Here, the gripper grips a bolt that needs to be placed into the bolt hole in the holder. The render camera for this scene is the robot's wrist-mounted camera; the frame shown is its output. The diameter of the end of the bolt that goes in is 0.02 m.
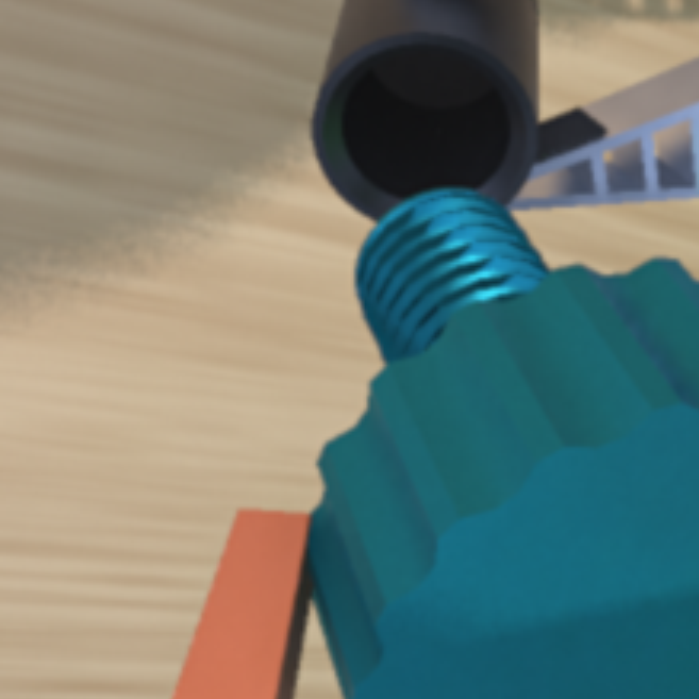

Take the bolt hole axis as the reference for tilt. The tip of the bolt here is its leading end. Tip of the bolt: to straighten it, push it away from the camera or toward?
Toward
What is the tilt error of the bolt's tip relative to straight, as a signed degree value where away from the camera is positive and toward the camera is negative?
+5°
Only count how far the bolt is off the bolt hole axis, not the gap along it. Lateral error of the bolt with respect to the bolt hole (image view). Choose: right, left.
Right
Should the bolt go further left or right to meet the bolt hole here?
left
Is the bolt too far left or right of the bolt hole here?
right
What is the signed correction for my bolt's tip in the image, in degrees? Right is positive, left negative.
20°
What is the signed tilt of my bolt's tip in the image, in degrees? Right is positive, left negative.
-20°
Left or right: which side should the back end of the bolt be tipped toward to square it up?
Left
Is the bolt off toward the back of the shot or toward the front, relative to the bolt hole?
Toward the back
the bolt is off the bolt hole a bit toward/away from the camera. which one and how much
away, 2 mm
